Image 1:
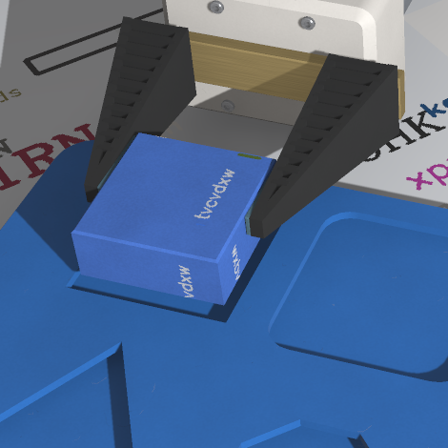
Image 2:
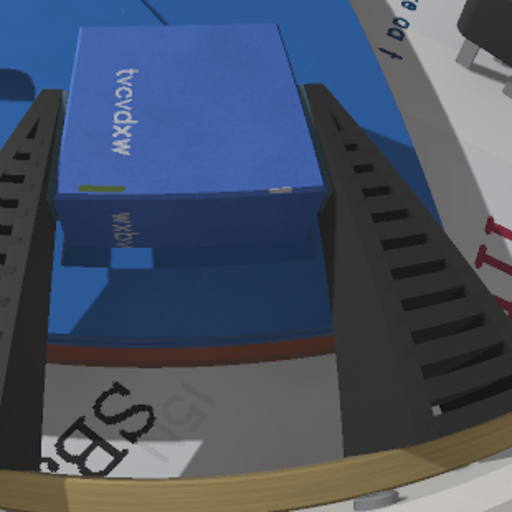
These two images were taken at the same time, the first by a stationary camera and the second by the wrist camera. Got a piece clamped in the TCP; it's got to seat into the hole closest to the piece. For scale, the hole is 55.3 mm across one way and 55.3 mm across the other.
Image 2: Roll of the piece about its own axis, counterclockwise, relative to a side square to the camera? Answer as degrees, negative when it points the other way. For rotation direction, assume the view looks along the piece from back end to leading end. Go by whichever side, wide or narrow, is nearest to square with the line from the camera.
5
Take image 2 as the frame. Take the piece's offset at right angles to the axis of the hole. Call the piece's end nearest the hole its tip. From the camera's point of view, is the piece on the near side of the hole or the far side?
The near side.
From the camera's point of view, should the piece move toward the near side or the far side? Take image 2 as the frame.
Toward the far side.
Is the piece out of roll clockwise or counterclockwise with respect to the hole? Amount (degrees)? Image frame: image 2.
0°
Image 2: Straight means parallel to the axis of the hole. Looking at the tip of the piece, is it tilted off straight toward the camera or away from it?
Toward
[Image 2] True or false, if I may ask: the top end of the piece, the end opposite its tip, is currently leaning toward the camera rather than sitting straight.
False
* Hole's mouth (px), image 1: (181, 246)
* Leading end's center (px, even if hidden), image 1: (183, 238)
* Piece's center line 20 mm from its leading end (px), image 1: (175, 194)
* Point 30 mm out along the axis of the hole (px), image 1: (170, 178)
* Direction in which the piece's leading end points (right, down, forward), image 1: [0.00, 0.76, 0.65]
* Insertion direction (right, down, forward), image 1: [-0.01, 0.78, 0.63]
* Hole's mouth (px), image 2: (186, 162)
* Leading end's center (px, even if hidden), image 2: (182, 155)
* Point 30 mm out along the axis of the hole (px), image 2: (192, 75)
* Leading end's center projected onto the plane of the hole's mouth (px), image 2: (182, 164)
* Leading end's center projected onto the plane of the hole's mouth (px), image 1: (184, 246)
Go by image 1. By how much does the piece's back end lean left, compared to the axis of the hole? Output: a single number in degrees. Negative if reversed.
1
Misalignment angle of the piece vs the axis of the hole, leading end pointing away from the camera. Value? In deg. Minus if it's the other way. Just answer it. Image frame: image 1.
2
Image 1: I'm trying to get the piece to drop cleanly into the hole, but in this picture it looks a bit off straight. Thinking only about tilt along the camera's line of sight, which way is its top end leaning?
Toward the camera
